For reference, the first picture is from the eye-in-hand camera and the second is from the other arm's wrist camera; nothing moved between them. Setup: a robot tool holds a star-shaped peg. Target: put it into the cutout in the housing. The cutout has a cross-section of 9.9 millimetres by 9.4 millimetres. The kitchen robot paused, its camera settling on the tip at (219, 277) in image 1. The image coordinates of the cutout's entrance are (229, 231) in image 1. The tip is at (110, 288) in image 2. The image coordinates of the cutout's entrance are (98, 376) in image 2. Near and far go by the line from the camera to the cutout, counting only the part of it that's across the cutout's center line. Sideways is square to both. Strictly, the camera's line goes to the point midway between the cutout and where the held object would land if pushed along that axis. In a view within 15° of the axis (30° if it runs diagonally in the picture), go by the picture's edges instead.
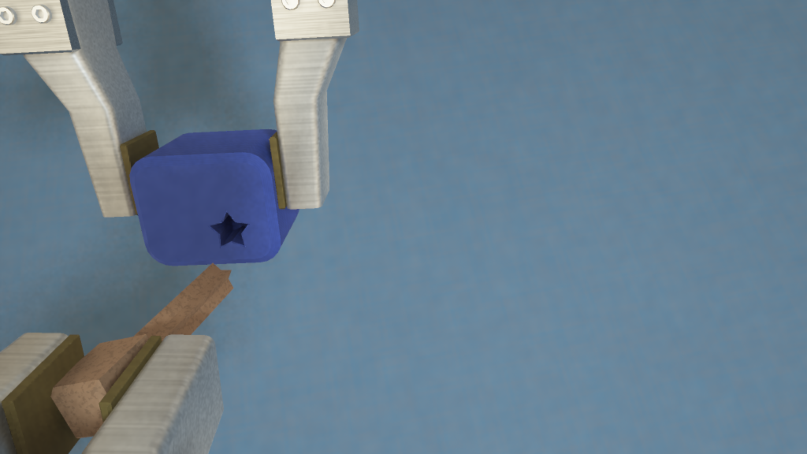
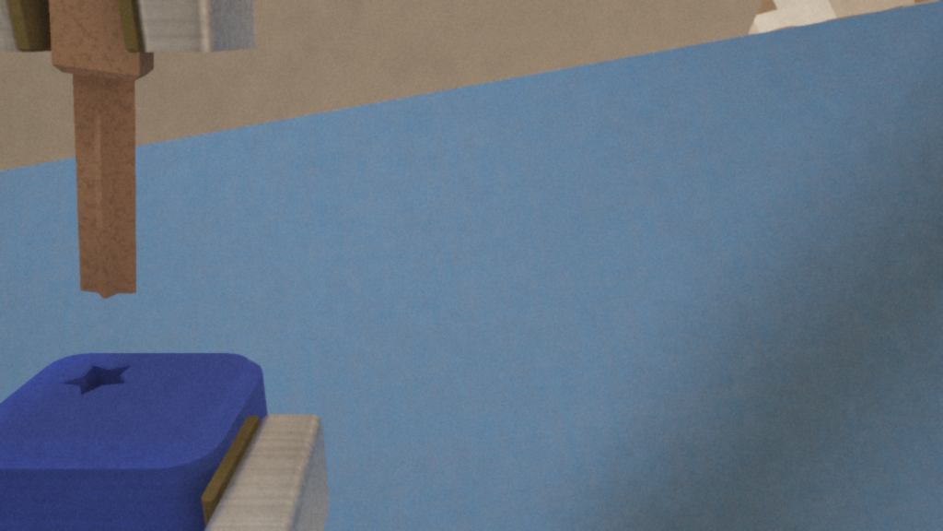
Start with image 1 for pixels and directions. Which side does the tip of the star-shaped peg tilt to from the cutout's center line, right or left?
Right

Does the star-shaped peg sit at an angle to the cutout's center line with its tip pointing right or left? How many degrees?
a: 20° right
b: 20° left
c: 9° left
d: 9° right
d

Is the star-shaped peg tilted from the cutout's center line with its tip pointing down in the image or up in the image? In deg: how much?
1° up

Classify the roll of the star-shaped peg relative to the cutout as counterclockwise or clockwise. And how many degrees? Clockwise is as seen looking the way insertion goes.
14° counterclockwise

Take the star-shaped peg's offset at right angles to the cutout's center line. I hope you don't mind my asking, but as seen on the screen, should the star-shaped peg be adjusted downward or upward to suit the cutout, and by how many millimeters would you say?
Upward, 7 mm

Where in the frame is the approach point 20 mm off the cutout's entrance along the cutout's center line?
(203, 265)

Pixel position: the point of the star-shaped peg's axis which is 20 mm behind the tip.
(175, 321)

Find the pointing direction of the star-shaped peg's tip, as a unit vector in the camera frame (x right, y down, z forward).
[0.17, -0.38, 0.91]

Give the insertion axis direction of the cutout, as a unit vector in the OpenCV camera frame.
[0.01, -0.37, 0.93]

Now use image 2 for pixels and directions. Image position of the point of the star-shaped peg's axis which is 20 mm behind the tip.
(108, 165)

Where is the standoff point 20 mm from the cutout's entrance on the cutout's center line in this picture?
(72, 254)

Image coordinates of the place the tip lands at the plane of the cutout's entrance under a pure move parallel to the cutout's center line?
(123, 354)

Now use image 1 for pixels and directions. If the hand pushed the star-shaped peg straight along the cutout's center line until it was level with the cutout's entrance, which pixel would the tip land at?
(233, 257)
